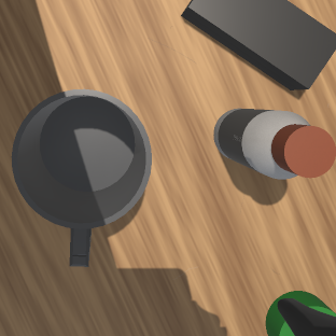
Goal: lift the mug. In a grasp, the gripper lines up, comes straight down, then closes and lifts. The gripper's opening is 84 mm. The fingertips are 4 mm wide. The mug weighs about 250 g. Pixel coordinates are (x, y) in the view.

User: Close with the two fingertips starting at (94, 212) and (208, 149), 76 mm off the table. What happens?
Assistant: A finger hits the mug on the way in.
